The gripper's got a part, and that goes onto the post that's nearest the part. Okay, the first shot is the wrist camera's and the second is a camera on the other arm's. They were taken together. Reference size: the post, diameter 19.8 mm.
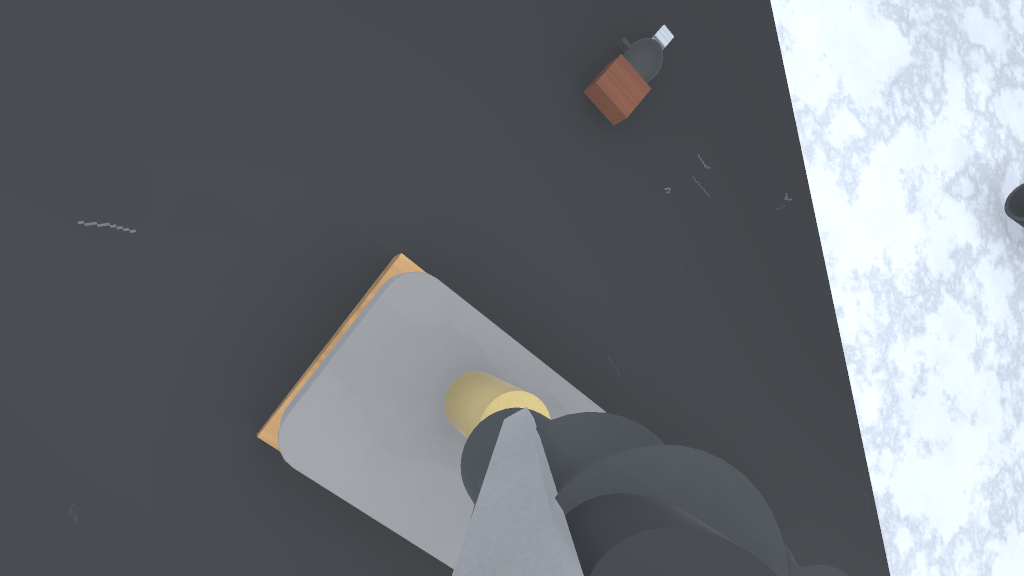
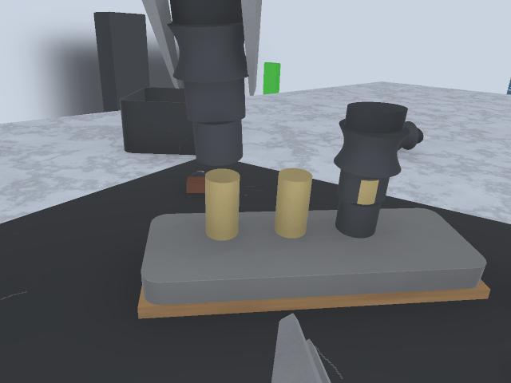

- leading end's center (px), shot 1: [514, 462]
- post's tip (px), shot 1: [515, 429]
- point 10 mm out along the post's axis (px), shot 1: [529, 438]
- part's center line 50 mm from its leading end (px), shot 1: [601, 547]
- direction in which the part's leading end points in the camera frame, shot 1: [-0.26, 0.02, 0.96]
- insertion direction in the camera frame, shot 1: [-0.33, -0.01, 0.94]
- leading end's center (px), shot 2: [219, 156]
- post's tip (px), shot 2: [222, 175]
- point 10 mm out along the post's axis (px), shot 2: [222, 159]
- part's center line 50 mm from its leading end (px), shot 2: [212, 60]
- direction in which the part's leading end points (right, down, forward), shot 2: [0.02, 0.87, 0.48]
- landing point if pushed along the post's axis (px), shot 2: [219, 180]
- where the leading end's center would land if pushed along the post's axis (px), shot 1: [495, 446]

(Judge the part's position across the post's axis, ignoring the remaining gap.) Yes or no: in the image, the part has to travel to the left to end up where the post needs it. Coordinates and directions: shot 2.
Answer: No

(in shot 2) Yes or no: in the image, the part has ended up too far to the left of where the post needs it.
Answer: Yes

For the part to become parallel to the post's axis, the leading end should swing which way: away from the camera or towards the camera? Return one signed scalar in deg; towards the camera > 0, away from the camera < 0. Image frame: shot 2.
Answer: 2

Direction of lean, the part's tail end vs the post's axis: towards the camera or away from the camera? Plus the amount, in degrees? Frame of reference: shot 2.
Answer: towards, 2°

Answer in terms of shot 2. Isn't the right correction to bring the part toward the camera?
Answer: No

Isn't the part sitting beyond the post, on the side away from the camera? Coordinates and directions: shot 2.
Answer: No

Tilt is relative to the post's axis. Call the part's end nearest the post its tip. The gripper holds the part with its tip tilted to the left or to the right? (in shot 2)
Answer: The tip is tilted to the right.

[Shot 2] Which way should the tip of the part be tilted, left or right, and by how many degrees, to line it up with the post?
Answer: Left, 4 degrees

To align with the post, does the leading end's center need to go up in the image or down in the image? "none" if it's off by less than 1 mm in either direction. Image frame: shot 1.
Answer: up
